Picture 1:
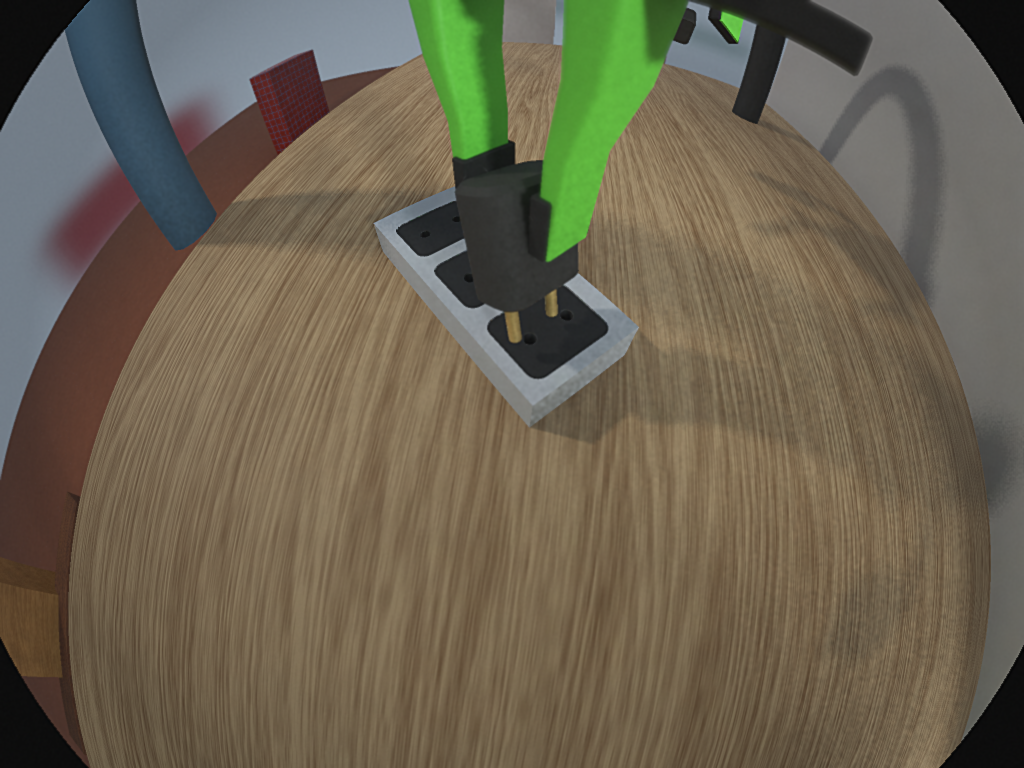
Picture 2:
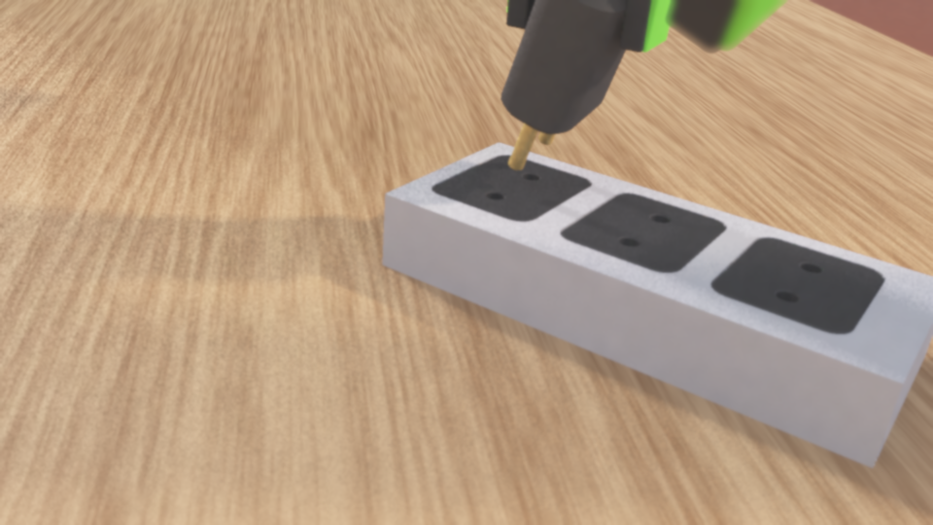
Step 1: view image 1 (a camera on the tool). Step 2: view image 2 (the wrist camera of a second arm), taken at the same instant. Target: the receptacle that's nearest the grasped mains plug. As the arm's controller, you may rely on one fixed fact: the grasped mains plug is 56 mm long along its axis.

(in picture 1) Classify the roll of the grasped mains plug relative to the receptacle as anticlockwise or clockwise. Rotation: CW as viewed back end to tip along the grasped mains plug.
anticlockwise
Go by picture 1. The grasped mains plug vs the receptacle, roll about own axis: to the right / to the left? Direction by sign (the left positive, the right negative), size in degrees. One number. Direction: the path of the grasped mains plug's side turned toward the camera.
-7
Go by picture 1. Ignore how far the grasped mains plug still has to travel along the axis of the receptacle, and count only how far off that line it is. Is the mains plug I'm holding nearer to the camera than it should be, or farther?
It's nearer than it should be.
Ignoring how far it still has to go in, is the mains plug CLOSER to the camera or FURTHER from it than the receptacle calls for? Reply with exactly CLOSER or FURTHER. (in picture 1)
CLOSER
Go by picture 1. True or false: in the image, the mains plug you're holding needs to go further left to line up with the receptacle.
False
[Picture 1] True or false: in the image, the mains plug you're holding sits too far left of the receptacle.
True
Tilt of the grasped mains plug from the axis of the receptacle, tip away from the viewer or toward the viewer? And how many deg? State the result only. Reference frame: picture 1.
15 deg toward
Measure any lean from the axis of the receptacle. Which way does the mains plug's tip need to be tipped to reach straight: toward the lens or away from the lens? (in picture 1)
Away from the lens, by 15°.
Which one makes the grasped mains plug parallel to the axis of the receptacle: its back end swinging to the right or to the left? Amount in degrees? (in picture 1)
10 deg right
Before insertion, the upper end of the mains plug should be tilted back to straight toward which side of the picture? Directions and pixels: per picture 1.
Right
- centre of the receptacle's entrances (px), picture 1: (548, 326)
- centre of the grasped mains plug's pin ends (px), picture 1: (534, 326)
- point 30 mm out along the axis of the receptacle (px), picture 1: (557, 271)
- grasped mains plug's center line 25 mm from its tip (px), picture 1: (527, 265)
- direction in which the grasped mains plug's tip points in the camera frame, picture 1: [0.12, 0.68, 0.72]
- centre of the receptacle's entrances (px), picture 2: (513, 185)
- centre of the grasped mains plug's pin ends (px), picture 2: (530, 153)
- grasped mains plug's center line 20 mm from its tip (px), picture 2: (554, 95)
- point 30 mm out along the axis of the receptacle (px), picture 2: (525, 81)
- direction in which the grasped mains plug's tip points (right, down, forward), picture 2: [-0.29, 0.72, 0.63]
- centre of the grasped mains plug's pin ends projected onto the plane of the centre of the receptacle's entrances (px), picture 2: (527, 177)
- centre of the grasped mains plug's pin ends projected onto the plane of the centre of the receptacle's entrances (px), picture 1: (533, 337)
